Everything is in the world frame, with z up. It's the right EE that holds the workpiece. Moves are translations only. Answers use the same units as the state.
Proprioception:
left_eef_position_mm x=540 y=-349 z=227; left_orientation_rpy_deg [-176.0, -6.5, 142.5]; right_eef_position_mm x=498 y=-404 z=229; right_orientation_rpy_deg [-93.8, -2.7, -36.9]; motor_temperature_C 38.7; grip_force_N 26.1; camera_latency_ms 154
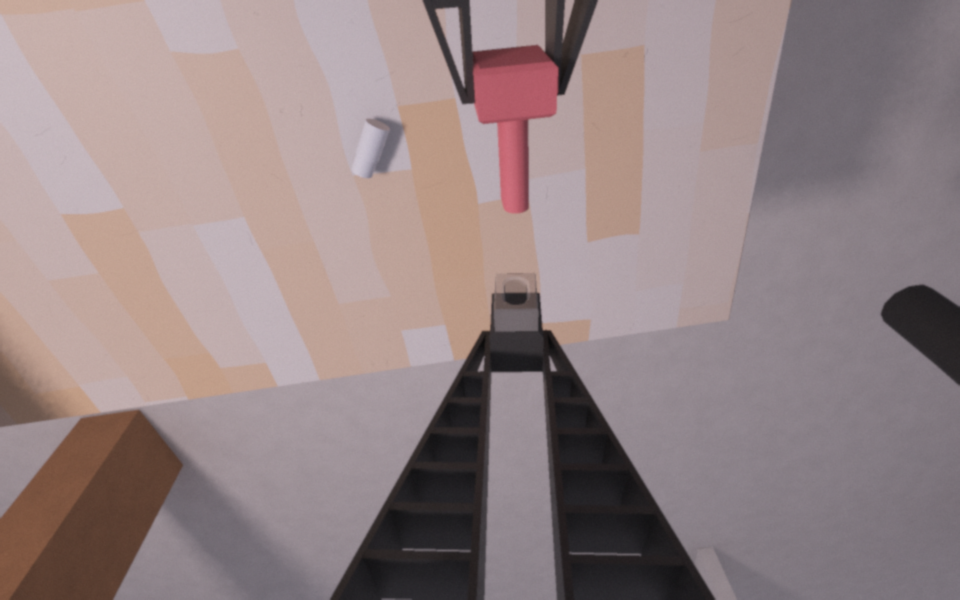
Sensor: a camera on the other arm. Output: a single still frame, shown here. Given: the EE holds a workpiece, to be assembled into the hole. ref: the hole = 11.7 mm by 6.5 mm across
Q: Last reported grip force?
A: 26.1 N
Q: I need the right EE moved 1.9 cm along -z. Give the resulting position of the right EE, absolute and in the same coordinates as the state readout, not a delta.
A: x=498 y=-404 z=210
